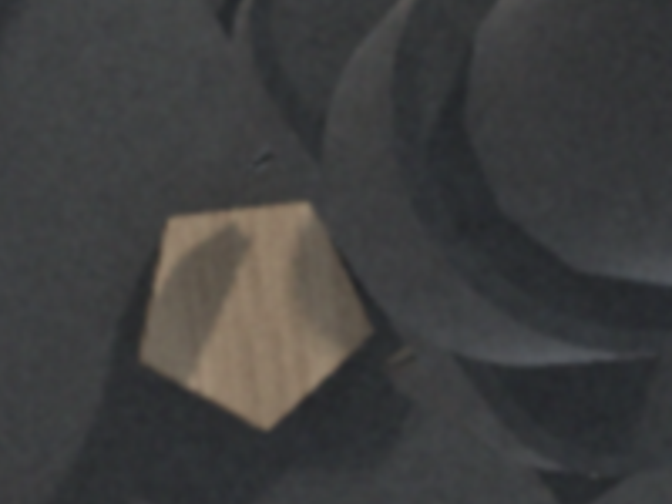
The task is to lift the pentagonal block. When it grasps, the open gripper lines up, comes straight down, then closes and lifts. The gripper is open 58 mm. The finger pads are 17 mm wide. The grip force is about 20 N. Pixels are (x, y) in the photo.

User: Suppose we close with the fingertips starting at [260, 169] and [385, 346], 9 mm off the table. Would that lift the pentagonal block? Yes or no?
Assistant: Yes
